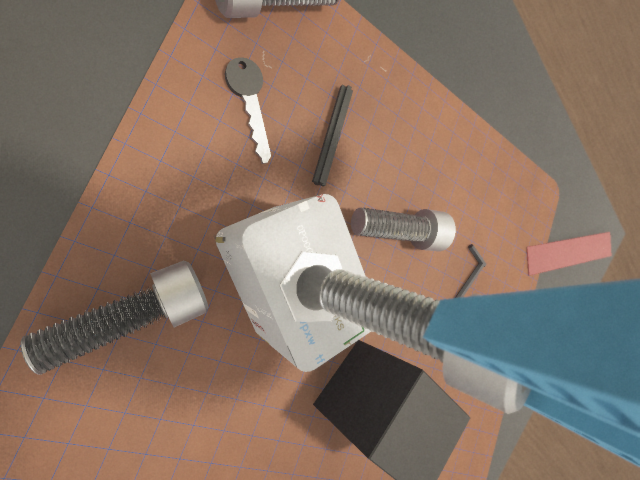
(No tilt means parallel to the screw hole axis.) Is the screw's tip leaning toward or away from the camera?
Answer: It's leaning toward the camera.
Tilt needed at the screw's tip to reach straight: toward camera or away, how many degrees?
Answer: Away, 22°
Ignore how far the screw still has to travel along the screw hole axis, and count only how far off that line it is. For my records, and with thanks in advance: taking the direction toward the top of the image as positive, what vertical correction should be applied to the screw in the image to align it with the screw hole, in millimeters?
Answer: -0.7 mm
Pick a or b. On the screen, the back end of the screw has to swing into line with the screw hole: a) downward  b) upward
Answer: b
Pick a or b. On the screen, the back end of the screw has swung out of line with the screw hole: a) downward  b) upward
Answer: a
